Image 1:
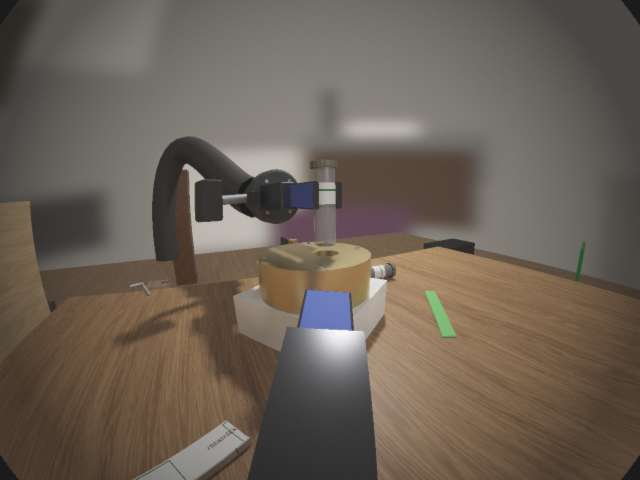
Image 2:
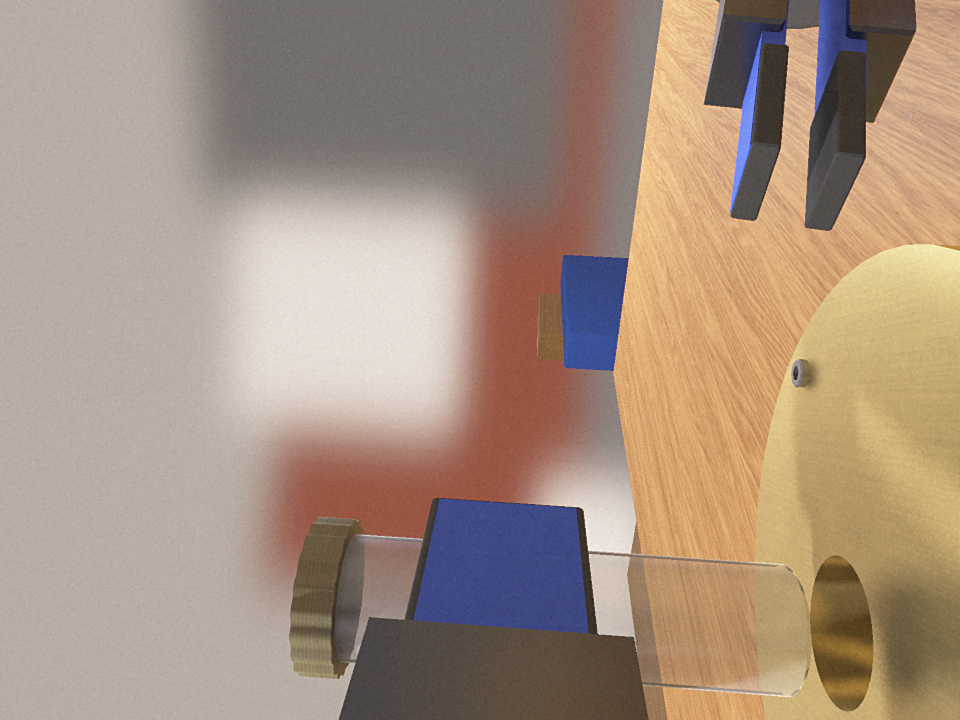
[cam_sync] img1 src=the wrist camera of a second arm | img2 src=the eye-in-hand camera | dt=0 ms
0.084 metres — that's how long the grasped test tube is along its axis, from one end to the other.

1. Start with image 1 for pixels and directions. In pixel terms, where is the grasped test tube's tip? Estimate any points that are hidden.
[325, 244]
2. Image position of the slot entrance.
[326, 253]
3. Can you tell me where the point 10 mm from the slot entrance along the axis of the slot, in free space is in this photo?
[326, 243]
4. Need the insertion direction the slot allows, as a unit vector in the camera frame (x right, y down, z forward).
[0.02, 0.98, 0.19]
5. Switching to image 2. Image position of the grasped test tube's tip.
[789, 629]
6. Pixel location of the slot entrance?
[838, 631]
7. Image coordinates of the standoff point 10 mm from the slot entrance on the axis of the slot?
[780, 626]
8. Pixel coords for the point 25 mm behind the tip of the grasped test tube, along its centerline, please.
[644, 618]
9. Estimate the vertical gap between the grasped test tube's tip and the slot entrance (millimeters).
8.8
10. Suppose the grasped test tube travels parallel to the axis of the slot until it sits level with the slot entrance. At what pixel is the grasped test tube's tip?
[842, 633]
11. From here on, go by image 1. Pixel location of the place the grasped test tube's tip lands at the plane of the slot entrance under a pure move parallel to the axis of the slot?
[325, 253]
